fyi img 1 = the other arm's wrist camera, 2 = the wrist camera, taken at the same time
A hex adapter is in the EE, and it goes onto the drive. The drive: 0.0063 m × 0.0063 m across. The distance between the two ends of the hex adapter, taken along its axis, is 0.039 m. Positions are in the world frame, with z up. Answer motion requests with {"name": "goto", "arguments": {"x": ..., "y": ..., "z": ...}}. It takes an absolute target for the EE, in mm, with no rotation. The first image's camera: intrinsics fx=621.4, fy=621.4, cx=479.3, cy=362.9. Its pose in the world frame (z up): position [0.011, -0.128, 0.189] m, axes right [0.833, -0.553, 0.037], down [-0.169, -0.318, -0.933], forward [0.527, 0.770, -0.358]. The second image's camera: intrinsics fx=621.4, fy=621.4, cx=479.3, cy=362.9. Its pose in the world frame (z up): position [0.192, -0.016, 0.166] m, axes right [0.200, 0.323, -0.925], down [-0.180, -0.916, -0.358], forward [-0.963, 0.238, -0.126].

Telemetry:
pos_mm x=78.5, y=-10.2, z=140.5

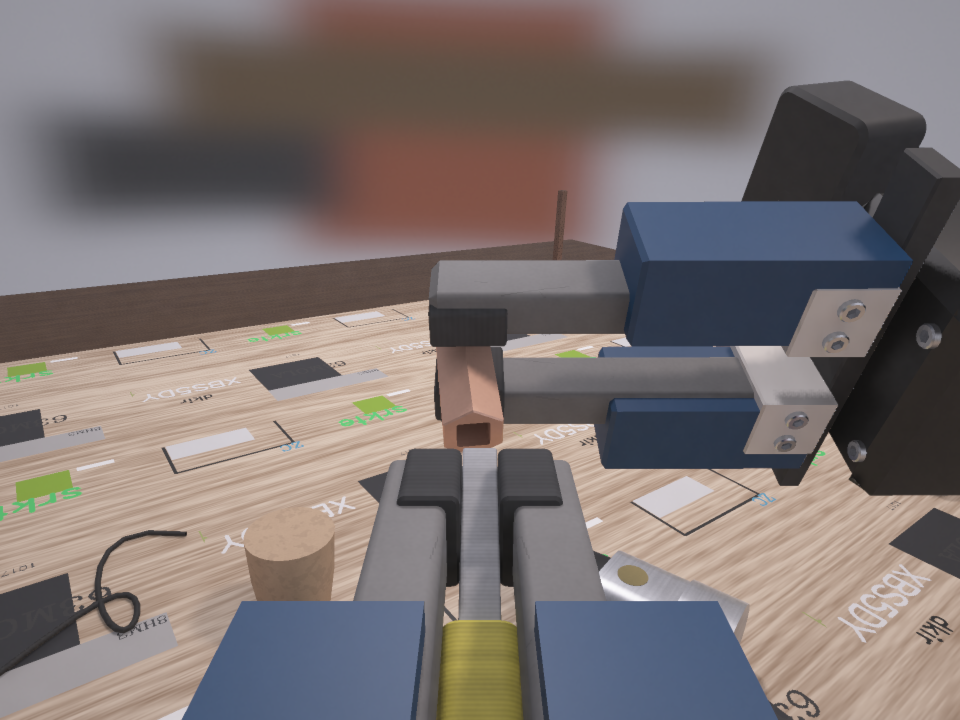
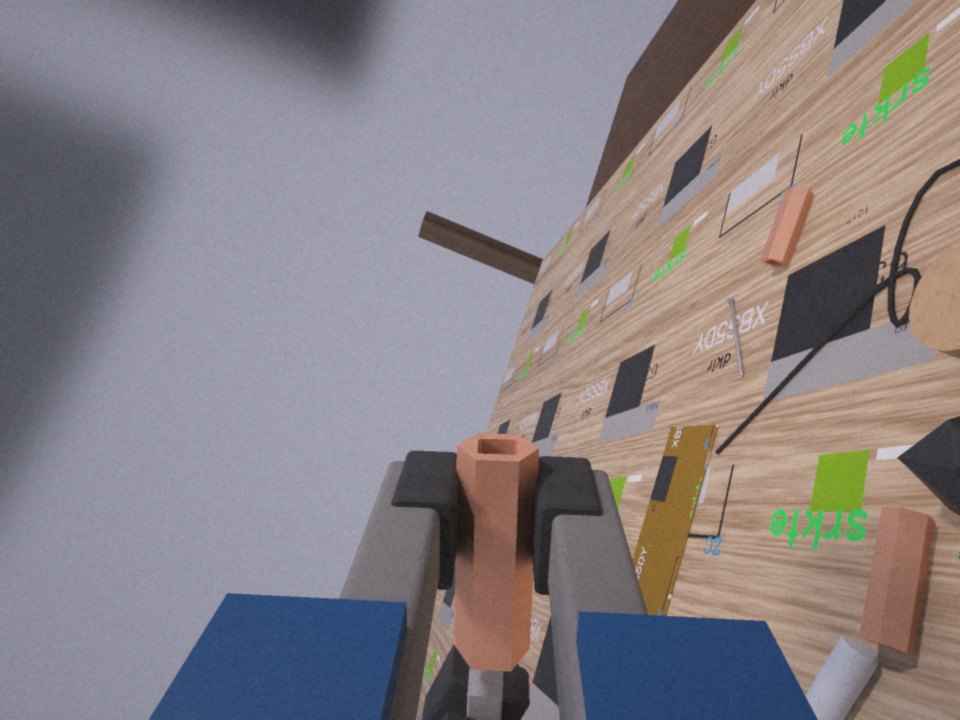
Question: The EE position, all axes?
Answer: x=78.5, y=-10.2, z=140.5

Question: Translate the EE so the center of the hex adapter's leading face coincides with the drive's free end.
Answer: {"name": "goto", "arguments": {"x": 75.8, "y": -16.6, "z": 138.9}}
